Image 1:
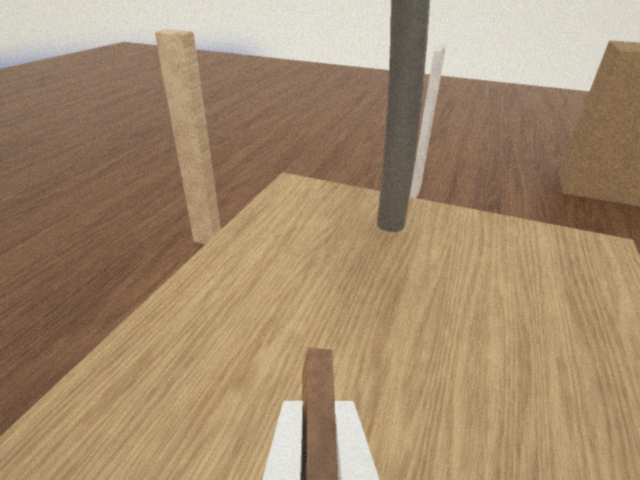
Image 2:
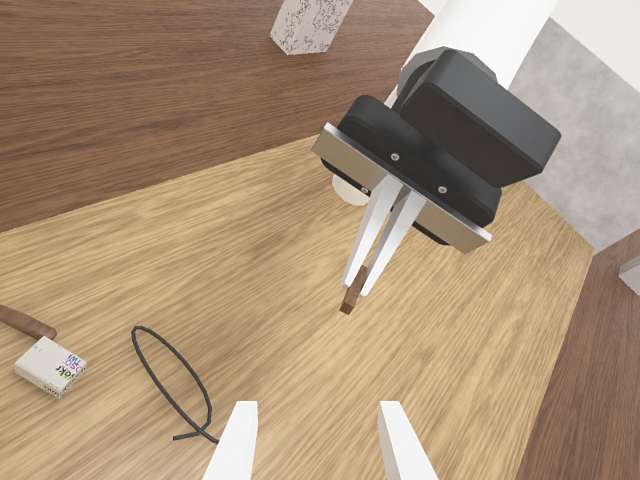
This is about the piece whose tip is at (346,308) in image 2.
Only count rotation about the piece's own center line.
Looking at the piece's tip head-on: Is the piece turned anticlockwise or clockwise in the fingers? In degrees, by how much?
anticlockwise, 9°
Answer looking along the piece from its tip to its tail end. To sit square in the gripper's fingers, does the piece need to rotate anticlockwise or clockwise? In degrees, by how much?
clockwise, 9°
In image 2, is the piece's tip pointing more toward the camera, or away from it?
toward
